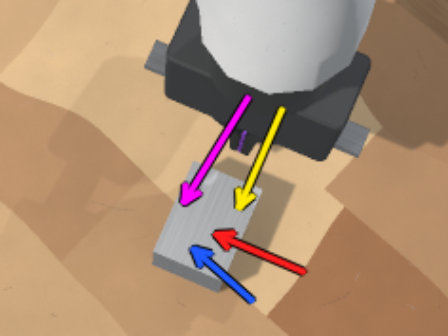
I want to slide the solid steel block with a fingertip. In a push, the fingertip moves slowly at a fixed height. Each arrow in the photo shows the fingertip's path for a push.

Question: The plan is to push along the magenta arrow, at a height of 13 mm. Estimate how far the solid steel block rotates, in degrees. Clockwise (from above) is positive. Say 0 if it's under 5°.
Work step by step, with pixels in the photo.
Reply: The push goes from (247, 98) to (184, 202).
In the photo, it goes mostly down.
The center of mass is at (206, 228).
The push's line passes left of the center of mass.
Pushing down, left of the center of mass, turns it counterclockwise.
Answer: -17
